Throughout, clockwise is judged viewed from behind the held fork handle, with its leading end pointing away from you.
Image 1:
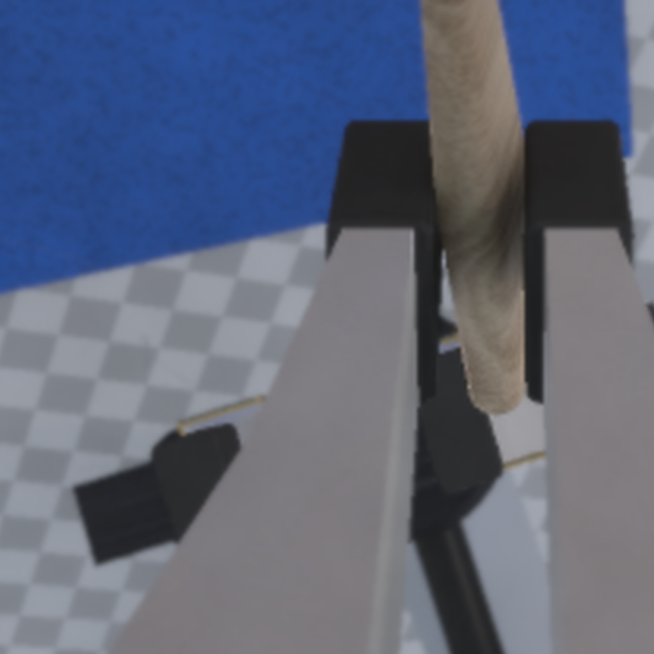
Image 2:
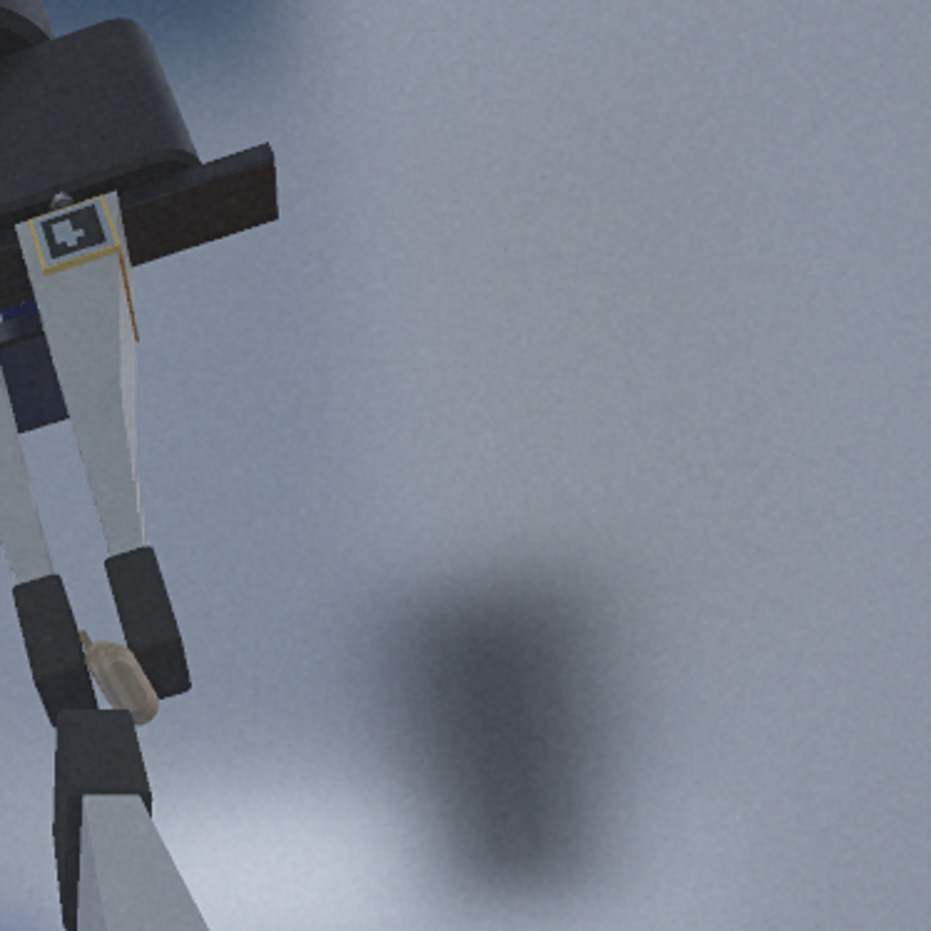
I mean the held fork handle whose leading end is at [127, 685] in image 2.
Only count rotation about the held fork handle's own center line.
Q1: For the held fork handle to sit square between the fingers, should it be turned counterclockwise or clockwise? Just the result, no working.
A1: counterclockwise

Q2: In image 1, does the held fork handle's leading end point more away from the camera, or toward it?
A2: away
